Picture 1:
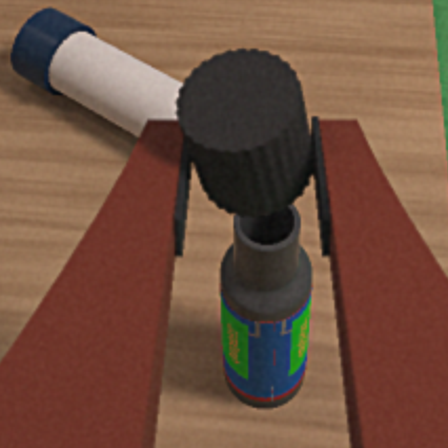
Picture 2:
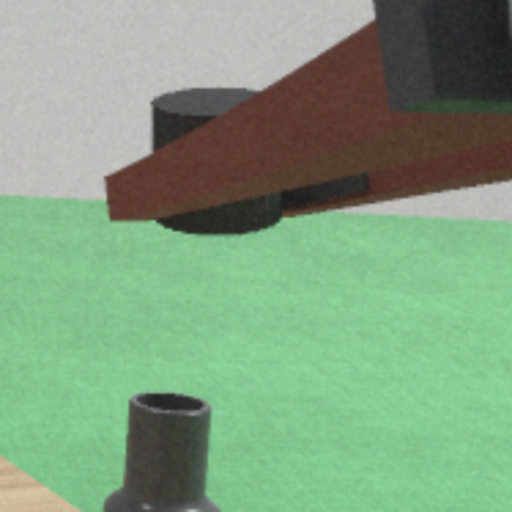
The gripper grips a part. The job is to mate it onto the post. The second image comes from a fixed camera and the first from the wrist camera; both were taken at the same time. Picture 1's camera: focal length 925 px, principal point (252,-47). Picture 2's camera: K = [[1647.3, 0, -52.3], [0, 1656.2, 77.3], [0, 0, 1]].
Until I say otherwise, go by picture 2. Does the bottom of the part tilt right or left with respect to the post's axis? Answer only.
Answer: right

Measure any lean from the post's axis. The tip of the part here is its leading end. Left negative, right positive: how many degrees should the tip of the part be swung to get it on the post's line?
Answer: -5°

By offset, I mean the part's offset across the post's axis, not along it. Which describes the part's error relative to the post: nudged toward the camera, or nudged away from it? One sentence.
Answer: It's nudged toward the camera.

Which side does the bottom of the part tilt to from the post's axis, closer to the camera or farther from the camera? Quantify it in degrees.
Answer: farther, 9°

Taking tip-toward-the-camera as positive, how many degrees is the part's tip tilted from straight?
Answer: -9 degrees
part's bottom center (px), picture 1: (256,164)
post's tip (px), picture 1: (266,220)
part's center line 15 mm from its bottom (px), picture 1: (241,108)
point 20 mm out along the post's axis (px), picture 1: (268,154)
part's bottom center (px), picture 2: (217,216)
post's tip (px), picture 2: (170,402)
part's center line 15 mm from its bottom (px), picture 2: (215,119)
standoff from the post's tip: 31.3 mm
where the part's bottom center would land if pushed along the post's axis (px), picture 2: (202,422)
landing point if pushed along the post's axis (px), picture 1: (256,272)

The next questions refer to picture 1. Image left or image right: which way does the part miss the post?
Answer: Image left

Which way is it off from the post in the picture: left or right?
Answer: Left
